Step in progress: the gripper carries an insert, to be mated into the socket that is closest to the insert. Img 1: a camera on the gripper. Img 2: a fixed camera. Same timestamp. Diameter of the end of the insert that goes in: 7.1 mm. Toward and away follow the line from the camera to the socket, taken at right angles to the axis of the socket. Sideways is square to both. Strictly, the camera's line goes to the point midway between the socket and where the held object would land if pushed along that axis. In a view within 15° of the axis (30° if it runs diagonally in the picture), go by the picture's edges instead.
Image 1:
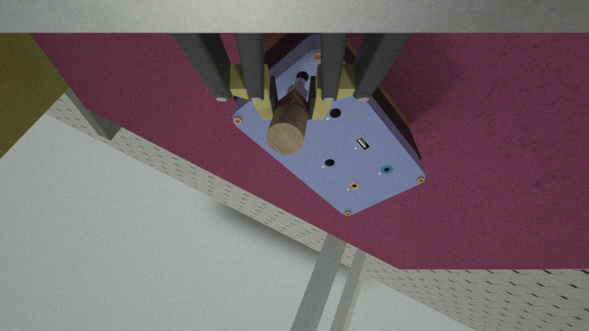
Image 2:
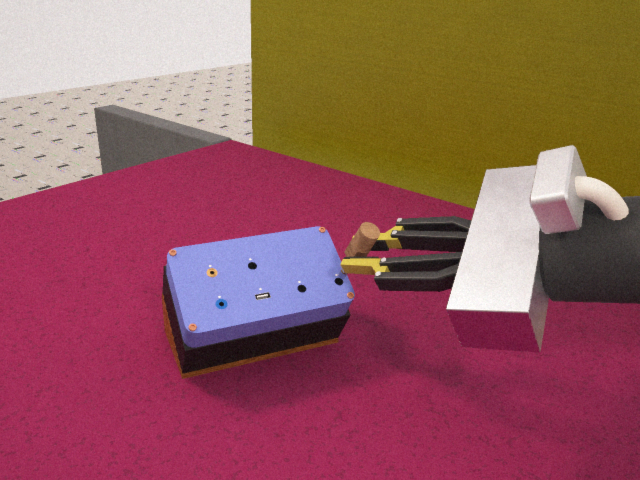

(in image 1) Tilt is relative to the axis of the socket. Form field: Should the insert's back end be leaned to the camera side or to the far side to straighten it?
The back end should be leaned 4.7° to the far side.
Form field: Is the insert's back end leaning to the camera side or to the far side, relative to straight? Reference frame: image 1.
The back end leans 4.7° to the camera side.
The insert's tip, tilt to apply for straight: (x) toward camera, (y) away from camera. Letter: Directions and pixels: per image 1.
x
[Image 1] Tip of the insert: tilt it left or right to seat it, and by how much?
Left by 5.3°
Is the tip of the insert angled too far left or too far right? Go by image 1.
Too far right
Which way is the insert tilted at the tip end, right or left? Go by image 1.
Right
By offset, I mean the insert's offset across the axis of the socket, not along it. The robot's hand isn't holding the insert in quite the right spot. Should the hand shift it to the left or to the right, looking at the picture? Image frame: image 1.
It should shift it to the right.
